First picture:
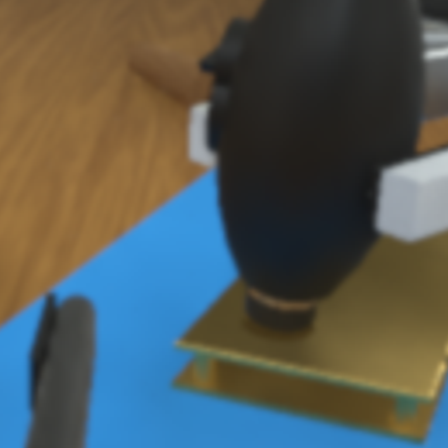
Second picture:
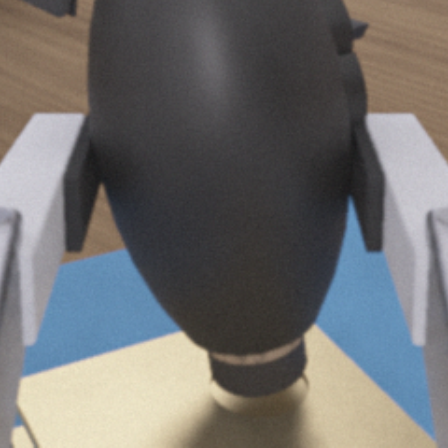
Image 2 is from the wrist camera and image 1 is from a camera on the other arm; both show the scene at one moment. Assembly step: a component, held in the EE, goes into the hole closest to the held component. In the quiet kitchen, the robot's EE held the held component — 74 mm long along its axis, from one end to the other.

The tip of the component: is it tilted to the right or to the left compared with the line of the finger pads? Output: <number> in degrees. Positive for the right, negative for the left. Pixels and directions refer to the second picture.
8

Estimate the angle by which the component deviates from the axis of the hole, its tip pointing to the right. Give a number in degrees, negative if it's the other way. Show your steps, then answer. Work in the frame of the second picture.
Tip at (259, 368)
50 mm back along its center line: (212, 73)
If it were straight, that would be at (267, 76)
The difference has a component of 55.6 px to the left
At about 6.78 px/mm, that's 55.6 / 6.78 = 8.2 mm
Its top leans asin(8.2 / 50) = 9° that way, so its tip points to the right
Answer: 9
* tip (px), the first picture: (279, 312)
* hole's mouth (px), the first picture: (277, 325)
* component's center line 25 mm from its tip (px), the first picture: (300, 210)
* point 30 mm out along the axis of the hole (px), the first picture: (291, 192)
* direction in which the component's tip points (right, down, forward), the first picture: [-0.10, 0.82, 0.56]
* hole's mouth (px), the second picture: (259, 383)
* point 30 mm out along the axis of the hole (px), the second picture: (264, 216)
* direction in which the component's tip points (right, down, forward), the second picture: [0.15, 0.96, 0.24]
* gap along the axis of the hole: 2.9 mm
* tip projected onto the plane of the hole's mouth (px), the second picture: (259, 384)
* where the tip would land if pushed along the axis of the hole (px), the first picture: (277, 325)
